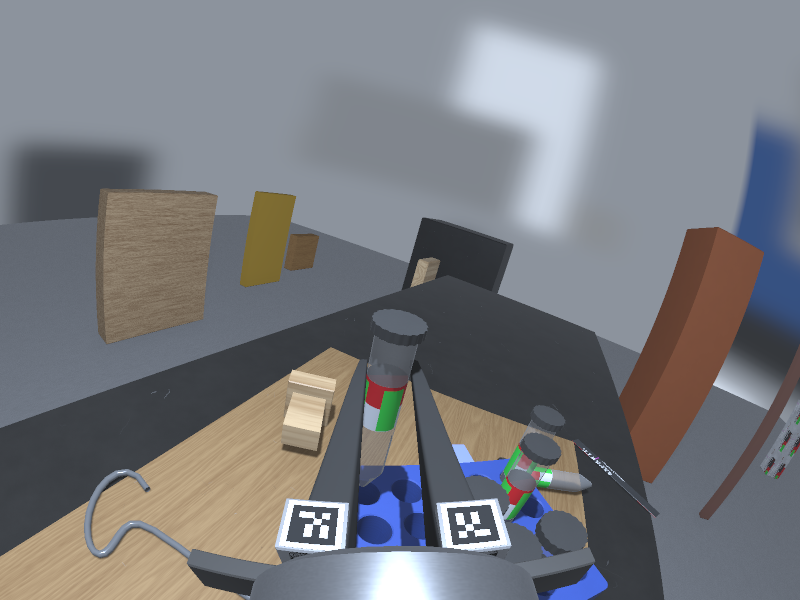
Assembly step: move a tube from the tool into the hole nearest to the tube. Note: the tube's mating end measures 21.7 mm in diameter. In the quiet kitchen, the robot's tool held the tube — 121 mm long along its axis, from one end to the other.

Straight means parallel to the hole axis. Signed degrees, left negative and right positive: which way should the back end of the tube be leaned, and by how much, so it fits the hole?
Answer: +2.7°
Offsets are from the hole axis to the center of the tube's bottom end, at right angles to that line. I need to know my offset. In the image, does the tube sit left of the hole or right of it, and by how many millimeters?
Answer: Left of it, 2.6 mm
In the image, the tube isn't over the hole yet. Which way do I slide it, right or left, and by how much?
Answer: Right, 2.6 mm
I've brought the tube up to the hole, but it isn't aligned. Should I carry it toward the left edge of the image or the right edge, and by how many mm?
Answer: The right edge, 2.6 mm
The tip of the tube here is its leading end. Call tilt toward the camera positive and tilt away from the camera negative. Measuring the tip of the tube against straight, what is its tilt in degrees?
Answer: -4.8°
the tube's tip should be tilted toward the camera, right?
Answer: yes
